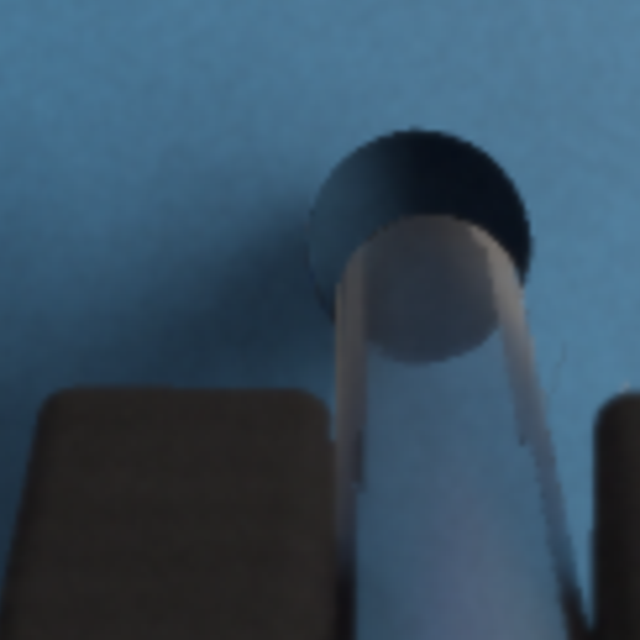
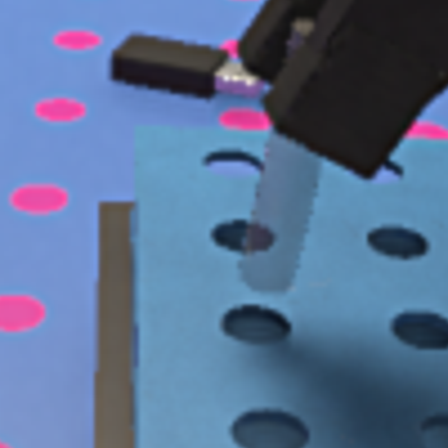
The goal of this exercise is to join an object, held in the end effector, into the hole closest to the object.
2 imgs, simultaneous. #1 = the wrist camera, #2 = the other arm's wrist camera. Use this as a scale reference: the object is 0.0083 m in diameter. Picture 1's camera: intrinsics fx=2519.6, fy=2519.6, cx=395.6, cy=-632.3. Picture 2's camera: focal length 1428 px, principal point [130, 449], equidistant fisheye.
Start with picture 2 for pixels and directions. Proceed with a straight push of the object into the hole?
No. Tilt the object's back end 6.8 degrees to the left and 3.8 degrees nearer to the camera, pivoting on its tip. Then push it straight in.
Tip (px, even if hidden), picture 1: [429, 300]
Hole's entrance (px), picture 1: [418, 246]
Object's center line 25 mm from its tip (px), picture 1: [453, 562]
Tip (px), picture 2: [264, 281]
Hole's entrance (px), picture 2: [255, 324]
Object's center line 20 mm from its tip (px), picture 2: [293, 160]
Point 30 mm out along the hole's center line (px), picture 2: [272, 146]
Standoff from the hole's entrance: 7 mm
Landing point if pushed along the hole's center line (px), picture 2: [260, 322]
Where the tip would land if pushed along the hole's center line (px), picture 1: [428, 265]
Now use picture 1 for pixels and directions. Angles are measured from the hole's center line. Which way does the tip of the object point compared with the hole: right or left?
Left
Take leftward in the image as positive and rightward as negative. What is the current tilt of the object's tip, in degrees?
1.9°
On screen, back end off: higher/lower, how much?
Lower, 7.5°
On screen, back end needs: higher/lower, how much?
Higher, 7.5°
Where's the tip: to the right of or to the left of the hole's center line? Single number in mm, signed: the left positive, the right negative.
0
